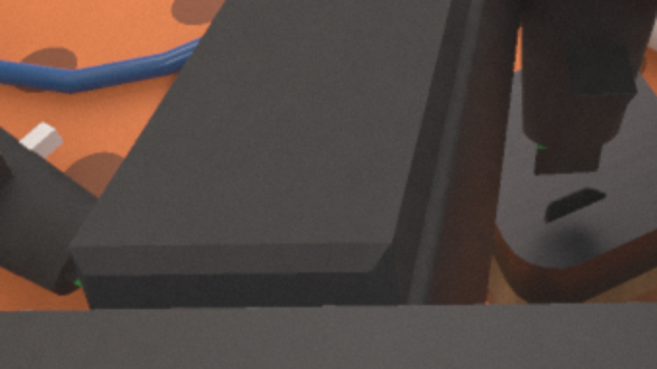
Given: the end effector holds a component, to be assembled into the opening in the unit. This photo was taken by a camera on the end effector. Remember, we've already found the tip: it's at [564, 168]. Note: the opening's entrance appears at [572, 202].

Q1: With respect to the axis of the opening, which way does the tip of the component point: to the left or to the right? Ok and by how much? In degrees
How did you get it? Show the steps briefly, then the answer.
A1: Tip at [564, 168]
30 mm back along its center line: [588, 16]
If it were straight, that would be at [569, 23]
The difference has a component of 18.9 px to the right
At about 8.07 px/mm, that's 18.9 / 8.07 = 2.3 mm
Its top leans asin(2.3 / 30) = 4° that way, so its tip points to the left
Final answer: Left, 4 degrees
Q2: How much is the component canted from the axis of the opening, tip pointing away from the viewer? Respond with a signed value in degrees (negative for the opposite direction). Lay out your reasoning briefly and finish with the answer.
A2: If it were straight, the component would be seen about 35° from end-on
It's seen about 38° from end-on
Its top leans 38 - 35 = 3° away from the viewer, so its tip points toward the viewer
Final answer: -3
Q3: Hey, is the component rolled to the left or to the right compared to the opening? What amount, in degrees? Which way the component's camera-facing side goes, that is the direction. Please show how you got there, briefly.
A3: Across its tip, its midline runs from [533, 170] to [596, 166]
Matched to the opening, that would run from [536, 178] to [592, 158]
So it's rolled about 19° to the left
Final answer: Left, 19 degrees
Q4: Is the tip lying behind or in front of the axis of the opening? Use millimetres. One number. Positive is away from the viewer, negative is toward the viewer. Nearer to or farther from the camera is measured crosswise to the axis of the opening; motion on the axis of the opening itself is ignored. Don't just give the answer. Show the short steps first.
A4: Tip at [564, 168], opening at [572, 202]
Gap along the axis ≈ 8.1 mm
Pushed straight in, it lands at [563, 200]
Its miss has a component of 1.4 px away from the viewer
Scale that way ≈ 5.8 px/mm
Offset = 1.4 / 5.8 = 0.2 mm
Final answer: 0.2
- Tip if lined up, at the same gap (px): [574, 170]
